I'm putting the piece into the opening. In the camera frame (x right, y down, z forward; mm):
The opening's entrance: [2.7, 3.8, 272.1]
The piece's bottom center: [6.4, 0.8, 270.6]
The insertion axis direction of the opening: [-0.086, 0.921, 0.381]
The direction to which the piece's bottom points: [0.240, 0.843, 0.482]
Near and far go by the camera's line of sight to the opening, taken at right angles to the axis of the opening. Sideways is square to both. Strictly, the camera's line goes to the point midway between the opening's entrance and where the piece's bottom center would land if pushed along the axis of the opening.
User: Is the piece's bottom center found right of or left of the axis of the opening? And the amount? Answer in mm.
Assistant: right, 3.4 mm
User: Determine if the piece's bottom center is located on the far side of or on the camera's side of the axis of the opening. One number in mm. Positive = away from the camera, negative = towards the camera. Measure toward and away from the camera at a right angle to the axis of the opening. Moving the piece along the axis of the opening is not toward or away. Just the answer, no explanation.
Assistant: 0.0
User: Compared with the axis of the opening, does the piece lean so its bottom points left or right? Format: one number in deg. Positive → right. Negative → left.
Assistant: 18
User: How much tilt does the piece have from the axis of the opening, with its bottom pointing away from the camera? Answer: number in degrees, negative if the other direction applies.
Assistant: 9
